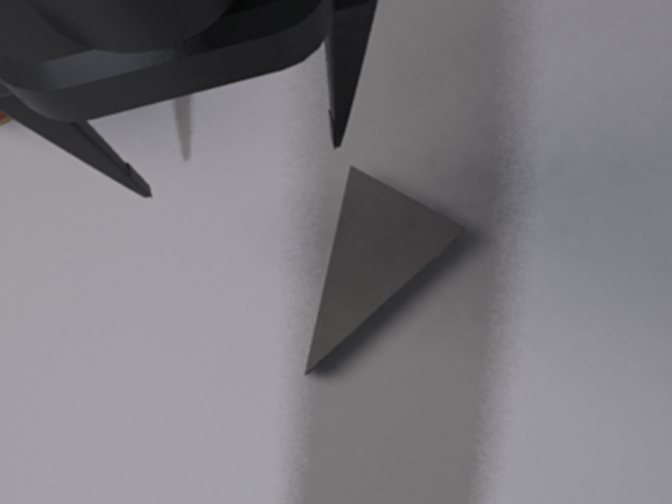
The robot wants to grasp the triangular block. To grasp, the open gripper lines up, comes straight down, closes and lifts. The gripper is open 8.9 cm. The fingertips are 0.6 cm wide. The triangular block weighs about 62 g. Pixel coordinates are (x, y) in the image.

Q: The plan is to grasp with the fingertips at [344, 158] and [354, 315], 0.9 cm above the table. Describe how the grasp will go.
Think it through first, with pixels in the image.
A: Way in: a finger hits the triangular block at [360, 314].
Answer: A finger hits the triangular block on the way in.
